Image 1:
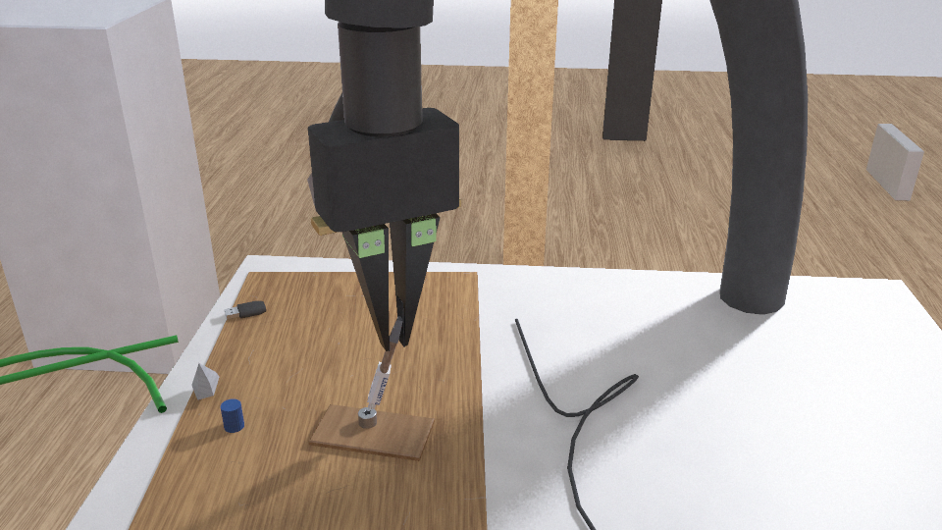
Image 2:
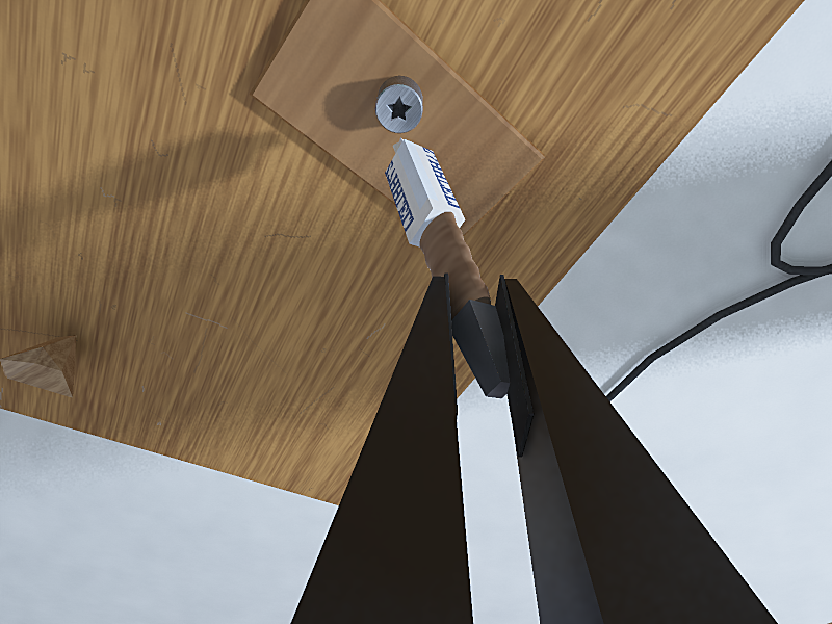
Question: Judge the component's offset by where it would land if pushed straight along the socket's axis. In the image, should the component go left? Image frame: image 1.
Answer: Yes
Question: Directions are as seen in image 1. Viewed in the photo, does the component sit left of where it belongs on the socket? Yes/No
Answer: No
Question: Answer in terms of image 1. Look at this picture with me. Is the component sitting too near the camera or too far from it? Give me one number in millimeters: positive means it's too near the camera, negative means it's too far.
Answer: +6 mm
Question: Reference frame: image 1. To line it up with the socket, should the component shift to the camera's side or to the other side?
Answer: the other side
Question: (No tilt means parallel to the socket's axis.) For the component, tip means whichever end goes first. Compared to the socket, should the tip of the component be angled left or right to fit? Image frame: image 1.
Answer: Right.
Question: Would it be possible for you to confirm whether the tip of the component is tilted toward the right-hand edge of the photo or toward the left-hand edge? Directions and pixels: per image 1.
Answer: It is tilted toward the left-hand edge.
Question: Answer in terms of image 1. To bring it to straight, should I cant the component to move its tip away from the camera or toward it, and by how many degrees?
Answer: Tip toward the camera, 5°
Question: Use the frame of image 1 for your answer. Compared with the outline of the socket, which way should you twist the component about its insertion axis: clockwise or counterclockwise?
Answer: Twist it clockwise.
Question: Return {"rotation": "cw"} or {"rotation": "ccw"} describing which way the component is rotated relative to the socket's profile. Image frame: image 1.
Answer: {"rotation": "ccw"}
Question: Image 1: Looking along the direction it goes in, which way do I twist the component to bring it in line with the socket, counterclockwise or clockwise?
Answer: Twist it 11° clockwise.
